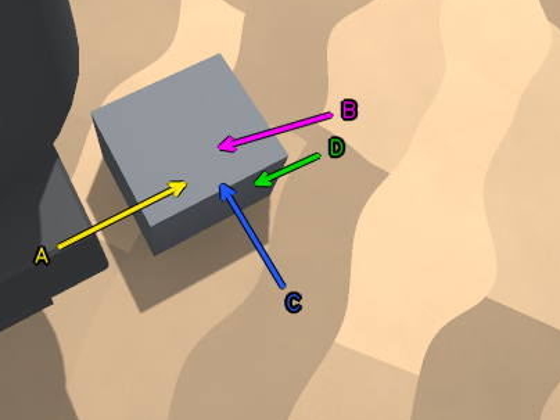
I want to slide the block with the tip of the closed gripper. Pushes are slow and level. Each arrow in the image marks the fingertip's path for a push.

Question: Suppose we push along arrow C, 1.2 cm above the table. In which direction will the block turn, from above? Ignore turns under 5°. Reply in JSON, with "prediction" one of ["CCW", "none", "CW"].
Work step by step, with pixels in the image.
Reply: The push goes from (282, 286) to (222, 186).
In the image, it goes mostly up.
The center of mass is at (186, 156). Projected to the push's height, it's at (186, 163).
The push's line passes right of the center of mass.
Pushing up, right of the center of mass, turns it counterclockwise.
Answer: {"prediction": "CCW"}
